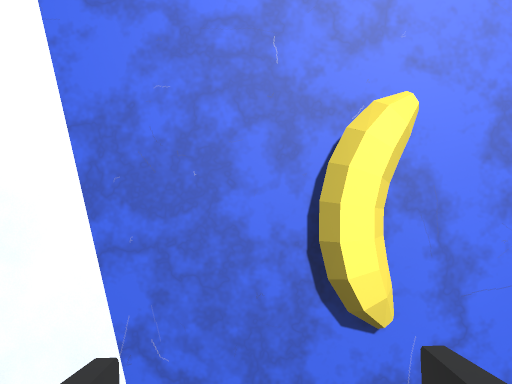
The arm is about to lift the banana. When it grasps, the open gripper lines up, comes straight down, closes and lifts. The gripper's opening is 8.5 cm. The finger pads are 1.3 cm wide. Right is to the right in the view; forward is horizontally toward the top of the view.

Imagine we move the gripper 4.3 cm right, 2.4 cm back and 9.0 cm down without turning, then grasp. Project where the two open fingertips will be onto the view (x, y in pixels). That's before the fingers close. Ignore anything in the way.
[268, 353] and [446, 346]

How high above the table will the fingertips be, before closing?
0.7 cm

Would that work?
No

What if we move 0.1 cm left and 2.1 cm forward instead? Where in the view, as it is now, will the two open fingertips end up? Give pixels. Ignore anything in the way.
[117, 305] and [418, 294]

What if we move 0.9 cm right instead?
[151, 379] and [453, 368]

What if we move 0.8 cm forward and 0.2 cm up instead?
[118, 352] and [424, 340]

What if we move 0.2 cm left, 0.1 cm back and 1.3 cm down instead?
[126, 367] and [401, 356]
